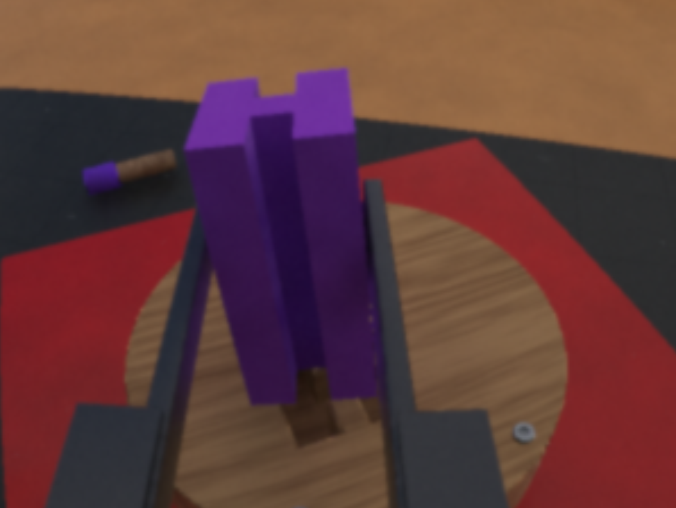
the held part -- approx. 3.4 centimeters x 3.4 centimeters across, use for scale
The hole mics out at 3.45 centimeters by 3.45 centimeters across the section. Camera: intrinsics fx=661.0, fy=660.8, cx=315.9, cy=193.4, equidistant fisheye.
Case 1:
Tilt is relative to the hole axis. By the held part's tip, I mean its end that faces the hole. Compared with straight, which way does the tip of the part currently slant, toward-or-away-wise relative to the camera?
Toward the camera

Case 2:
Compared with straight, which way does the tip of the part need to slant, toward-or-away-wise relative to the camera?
Away from the camera

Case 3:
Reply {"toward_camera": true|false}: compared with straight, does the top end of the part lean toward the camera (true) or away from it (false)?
{"toward_camera": false}

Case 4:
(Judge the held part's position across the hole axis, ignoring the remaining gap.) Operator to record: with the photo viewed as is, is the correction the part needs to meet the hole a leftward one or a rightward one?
Rightward

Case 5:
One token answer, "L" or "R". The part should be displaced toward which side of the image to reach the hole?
R

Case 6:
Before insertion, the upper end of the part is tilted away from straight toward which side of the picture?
Left

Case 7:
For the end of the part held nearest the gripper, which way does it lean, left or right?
left

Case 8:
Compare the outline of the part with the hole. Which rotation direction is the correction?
Counterclockwise

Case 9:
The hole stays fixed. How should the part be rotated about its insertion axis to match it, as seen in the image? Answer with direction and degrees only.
counterclockwise 19 degrees

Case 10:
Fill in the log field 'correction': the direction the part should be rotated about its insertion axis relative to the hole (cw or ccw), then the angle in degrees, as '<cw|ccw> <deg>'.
ccw 19

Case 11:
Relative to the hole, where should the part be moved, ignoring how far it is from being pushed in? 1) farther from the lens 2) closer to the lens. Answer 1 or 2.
2
